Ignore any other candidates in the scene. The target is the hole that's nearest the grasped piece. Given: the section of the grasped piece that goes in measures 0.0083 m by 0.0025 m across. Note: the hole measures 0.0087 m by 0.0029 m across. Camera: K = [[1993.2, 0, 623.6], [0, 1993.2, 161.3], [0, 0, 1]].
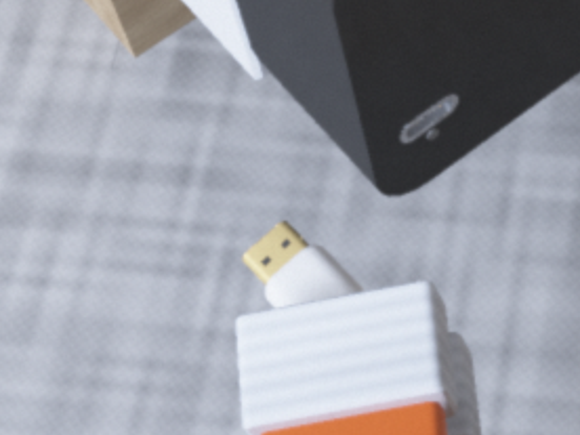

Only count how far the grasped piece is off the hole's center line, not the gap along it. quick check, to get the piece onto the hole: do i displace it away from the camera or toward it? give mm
away from the camera, 9.8 mm

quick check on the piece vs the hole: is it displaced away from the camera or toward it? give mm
toward the camera, 9.8 mm

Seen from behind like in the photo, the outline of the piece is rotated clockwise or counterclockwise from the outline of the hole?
counterclockwise

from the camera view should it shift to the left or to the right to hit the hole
to the right

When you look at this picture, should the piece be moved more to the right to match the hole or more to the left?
right

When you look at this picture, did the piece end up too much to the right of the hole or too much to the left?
left
